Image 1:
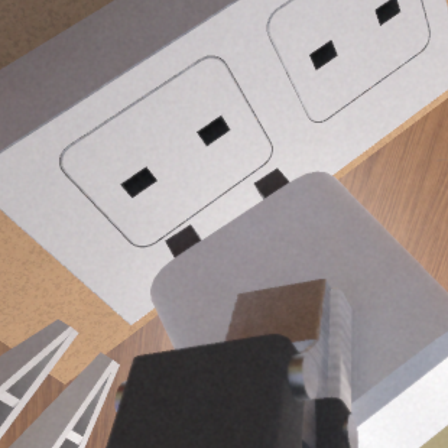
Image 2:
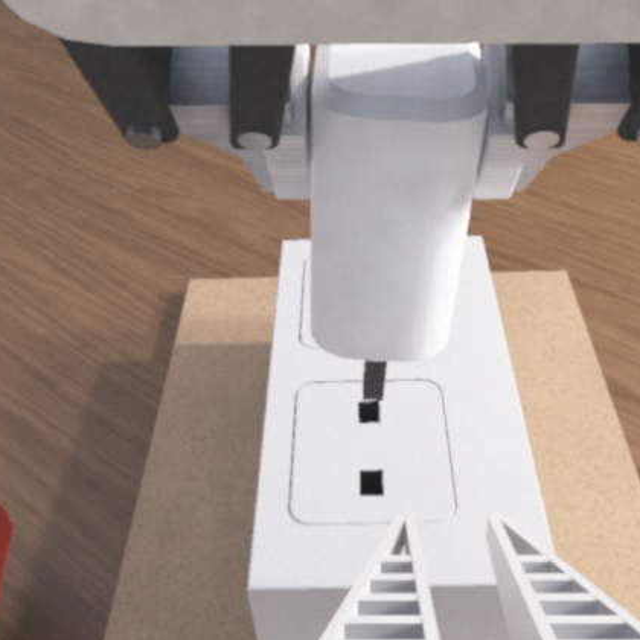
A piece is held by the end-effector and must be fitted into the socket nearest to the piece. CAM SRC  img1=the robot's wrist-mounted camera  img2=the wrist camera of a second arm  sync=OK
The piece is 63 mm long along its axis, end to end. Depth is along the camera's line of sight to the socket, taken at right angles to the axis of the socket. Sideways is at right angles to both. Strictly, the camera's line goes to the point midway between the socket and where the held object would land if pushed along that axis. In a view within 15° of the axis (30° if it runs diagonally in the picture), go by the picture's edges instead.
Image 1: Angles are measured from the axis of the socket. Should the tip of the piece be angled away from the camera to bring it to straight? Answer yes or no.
yes
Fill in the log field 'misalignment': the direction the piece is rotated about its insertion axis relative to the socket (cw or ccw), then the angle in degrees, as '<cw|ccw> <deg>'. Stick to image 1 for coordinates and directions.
cw 2
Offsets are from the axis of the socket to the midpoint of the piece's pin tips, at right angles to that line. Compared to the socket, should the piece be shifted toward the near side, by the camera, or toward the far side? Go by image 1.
Toward the near side, 1 mm.
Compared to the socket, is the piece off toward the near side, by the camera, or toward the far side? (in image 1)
Toward the far side, 1 mm.
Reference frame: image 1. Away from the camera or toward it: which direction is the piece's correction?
Toward the camera.
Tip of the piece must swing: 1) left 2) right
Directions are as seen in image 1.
1
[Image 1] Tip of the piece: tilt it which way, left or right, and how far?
3° to the left
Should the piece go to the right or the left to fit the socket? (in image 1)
It should go to the left.
